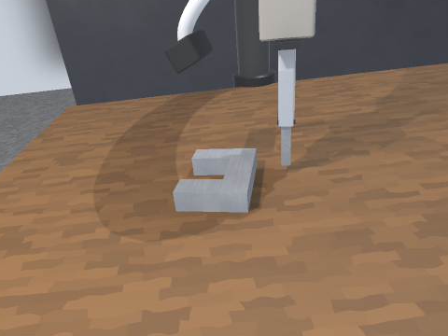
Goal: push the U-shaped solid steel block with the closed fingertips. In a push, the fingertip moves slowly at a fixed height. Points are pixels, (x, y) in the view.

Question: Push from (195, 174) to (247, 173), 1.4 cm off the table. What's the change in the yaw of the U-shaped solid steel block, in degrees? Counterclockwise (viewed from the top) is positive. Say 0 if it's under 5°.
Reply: 0
